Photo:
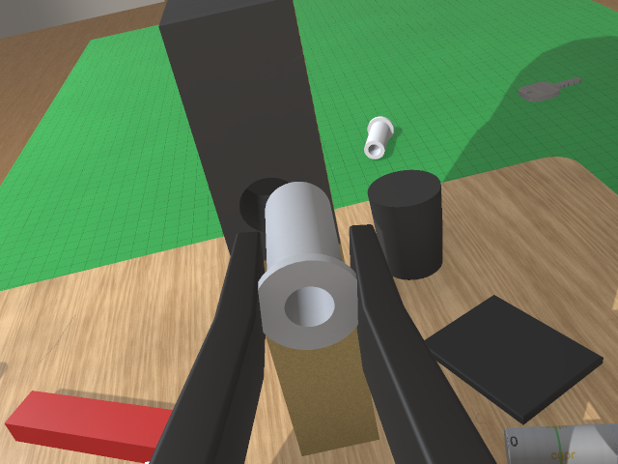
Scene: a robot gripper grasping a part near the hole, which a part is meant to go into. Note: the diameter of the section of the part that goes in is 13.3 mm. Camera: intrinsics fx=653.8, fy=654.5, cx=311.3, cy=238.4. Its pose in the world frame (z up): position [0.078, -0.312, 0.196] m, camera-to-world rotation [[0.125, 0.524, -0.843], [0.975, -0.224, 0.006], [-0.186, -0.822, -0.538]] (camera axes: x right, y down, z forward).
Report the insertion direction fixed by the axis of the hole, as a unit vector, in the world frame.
[-1.00, 0.02, 0.00]

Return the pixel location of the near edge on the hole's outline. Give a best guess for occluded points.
x=266, y=178

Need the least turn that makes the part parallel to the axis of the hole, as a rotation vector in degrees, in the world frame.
[0, 1, 2]

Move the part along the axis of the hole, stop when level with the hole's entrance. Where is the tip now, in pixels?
x=289, y=167

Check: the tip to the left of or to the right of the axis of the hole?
right

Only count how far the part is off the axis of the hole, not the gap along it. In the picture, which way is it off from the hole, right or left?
right

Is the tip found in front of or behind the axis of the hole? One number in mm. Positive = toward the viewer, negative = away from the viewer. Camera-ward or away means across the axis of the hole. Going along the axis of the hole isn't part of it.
9.2

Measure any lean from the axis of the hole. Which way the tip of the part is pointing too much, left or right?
It points too much to the right.

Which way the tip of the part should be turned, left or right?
It should be turned to the left.

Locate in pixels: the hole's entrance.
x=270, y=205

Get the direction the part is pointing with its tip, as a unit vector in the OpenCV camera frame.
[-0.08, -0.52, 0.85]

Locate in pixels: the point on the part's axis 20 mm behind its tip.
x=304, y=266

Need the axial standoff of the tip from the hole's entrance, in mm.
20.3

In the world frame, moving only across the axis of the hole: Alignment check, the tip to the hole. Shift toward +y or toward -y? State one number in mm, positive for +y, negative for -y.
-6.4

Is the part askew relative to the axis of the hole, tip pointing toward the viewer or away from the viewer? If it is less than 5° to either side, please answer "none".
none

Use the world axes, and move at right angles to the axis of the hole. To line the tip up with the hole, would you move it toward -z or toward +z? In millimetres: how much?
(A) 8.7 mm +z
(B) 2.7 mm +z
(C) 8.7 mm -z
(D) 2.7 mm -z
C

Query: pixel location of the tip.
x=298, y=211
